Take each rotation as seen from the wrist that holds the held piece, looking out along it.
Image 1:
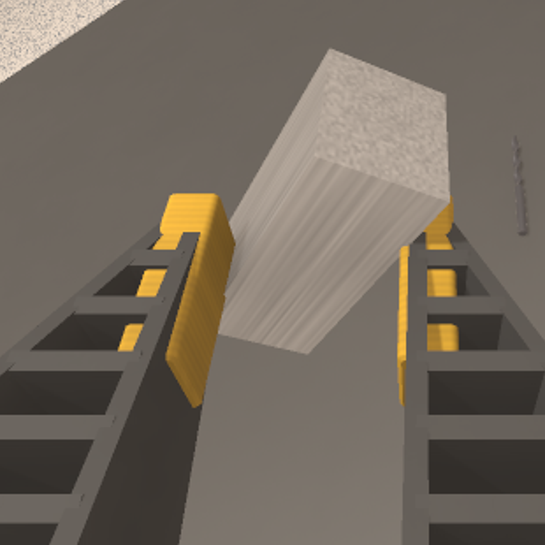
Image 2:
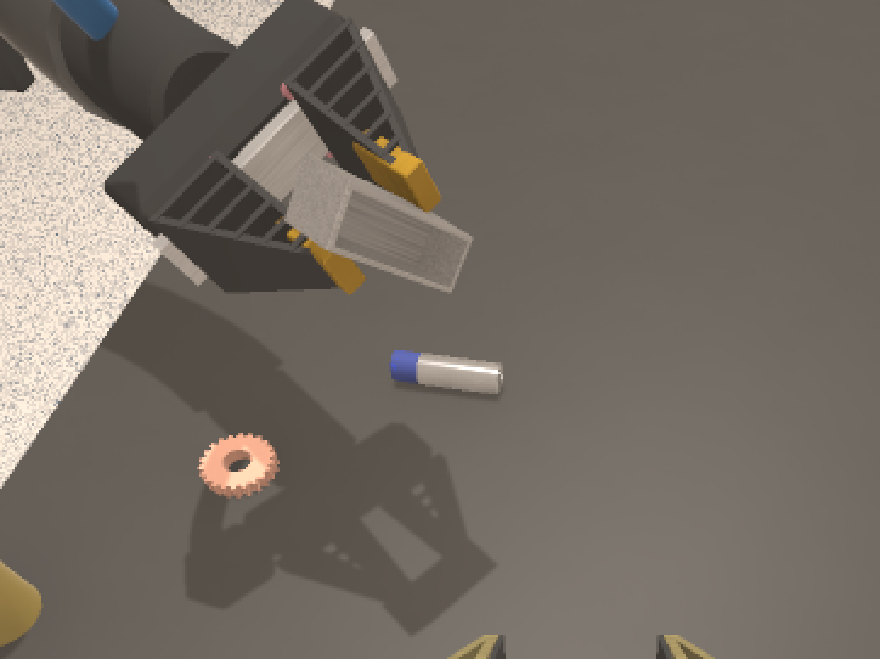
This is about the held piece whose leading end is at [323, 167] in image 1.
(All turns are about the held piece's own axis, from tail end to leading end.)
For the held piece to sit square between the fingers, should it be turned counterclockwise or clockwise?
Counterclockwise
